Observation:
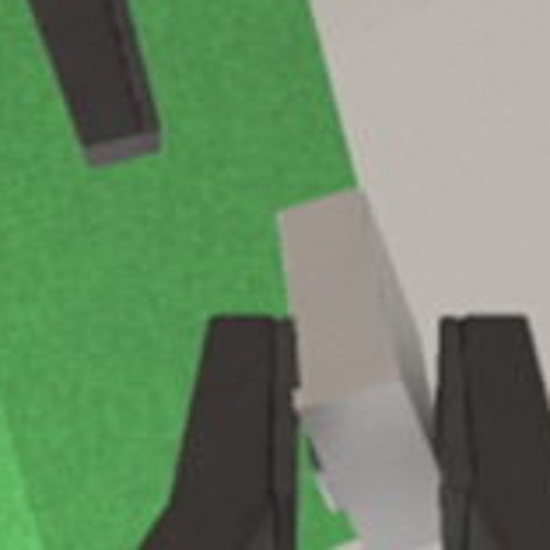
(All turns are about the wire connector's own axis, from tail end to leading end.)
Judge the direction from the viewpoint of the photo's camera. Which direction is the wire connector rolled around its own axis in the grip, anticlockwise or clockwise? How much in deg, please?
anticlockwise, 17 deg
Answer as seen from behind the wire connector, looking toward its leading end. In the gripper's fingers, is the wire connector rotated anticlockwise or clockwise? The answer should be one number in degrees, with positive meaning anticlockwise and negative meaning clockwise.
17
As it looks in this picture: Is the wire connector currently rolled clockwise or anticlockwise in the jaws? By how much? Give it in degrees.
anticlockwise, 17 deg
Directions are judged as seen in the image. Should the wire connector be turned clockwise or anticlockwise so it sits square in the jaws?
clockwise
